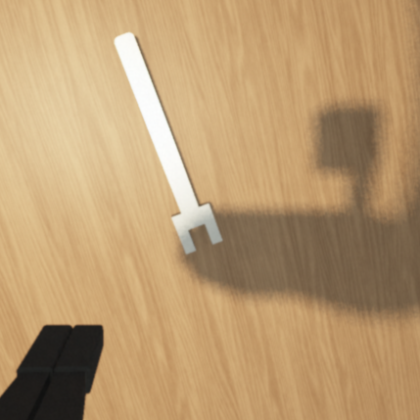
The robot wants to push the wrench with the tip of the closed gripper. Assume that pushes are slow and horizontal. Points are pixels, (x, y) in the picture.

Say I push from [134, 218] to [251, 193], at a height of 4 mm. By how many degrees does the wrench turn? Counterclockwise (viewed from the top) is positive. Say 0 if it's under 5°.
42
